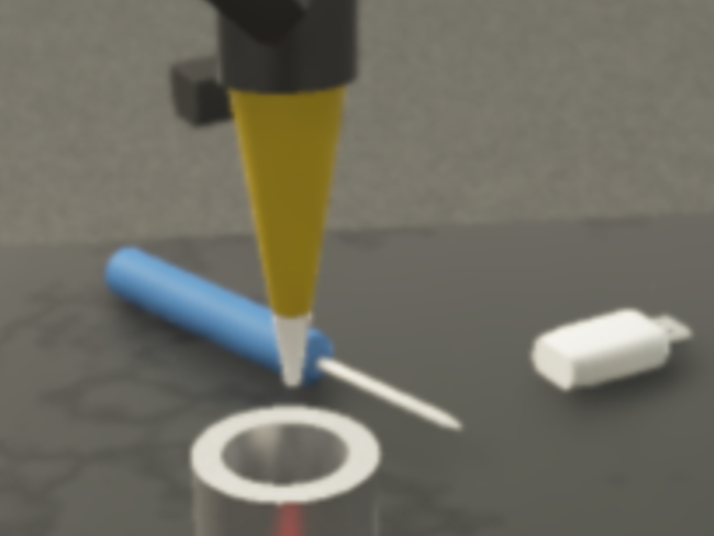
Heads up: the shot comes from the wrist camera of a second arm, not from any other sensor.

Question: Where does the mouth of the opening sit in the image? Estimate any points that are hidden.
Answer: [285, 453]
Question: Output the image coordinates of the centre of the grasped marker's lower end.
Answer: [292, 382]
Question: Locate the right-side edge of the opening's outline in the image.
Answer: [349, 451]
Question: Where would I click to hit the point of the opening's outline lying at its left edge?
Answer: [220, 454]
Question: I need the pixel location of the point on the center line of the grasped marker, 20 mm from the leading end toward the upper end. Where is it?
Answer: [290, 218]
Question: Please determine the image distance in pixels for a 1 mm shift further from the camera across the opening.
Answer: 4.1
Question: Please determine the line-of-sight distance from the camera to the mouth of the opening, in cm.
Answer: 21.8 cm
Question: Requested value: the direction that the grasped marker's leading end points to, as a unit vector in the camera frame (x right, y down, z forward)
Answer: [0.05, 0.86, 0.50]
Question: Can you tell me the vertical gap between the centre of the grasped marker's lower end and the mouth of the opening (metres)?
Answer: 0.009
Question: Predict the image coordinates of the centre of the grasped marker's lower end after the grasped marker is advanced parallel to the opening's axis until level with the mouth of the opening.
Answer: [293, 452]
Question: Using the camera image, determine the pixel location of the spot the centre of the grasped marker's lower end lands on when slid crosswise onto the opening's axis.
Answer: [283, 383]
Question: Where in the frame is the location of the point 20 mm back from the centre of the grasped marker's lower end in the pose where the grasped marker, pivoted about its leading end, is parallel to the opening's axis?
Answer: [290, 224]
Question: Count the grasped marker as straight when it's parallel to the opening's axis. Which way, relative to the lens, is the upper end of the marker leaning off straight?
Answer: Away from the lens
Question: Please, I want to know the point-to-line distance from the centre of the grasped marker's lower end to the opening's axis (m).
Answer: 0.001
